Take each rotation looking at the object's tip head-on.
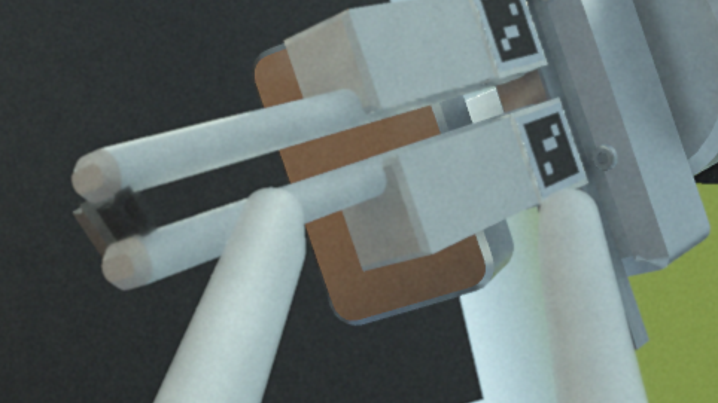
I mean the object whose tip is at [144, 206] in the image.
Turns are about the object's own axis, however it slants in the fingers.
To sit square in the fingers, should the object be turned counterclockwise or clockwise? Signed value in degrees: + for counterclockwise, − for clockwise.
-14
